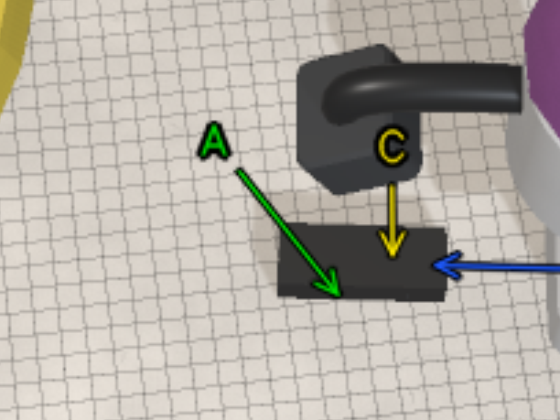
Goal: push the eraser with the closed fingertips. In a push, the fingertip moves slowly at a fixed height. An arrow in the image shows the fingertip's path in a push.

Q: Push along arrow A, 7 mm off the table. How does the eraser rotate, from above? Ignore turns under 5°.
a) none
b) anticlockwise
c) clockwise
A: b
